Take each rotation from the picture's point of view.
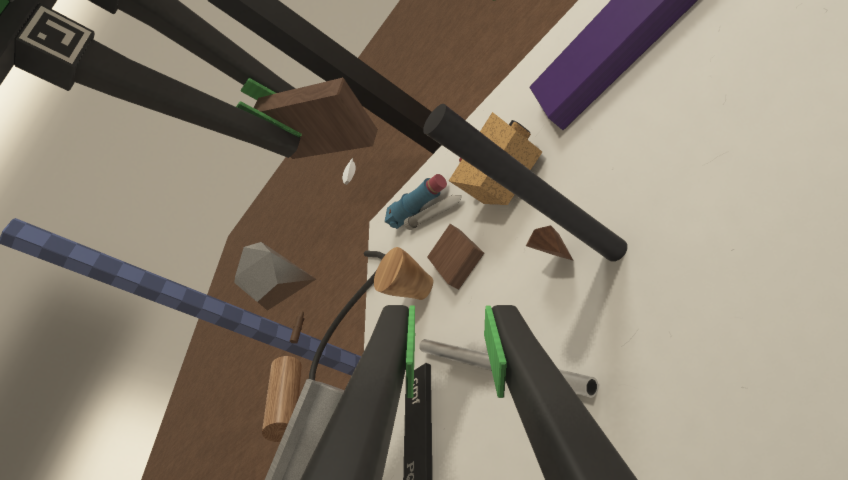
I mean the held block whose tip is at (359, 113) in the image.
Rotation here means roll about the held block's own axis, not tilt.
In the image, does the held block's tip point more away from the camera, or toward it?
toward
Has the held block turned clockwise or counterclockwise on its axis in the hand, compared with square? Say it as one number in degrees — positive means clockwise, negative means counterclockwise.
5
